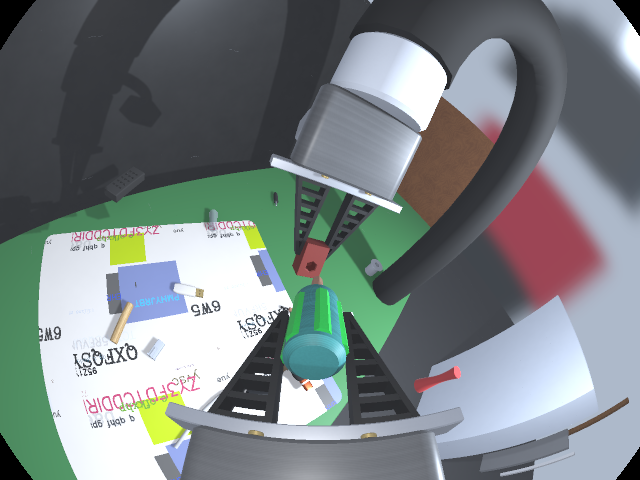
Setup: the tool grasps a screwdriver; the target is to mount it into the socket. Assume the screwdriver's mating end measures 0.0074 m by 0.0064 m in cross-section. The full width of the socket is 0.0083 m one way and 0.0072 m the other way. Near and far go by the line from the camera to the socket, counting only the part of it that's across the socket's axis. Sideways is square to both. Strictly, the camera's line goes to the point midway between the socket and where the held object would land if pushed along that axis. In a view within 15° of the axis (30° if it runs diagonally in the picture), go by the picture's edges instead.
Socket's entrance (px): (311, 266)
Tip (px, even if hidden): (317, 280)
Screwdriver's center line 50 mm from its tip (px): (315, 319)
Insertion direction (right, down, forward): [-0.32, -0.35, 0.88]
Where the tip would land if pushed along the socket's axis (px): (310, 268)
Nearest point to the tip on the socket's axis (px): (318, 278)
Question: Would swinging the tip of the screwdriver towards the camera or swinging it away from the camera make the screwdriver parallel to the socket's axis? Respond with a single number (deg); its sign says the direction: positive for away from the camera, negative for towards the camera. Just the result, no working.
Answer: -16
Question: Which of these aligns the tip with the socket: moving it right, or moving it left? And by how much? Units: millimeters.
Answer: Right, 1.1 mm
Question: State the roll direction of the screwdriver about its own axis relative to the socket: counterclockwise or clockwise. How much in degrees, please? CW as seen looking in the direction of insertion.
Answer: Unclear from this view: probably between 8° clockwise and 20° counterclockwise. I'd look again from closer, or from another side.
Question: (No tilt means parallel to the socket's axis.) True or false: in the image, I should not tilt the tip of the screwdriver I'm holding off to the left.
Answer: False
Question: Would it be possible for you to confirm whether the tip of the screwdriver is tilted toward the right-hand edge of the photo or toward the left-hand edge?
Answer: It is tilted toward the right-hand edge.
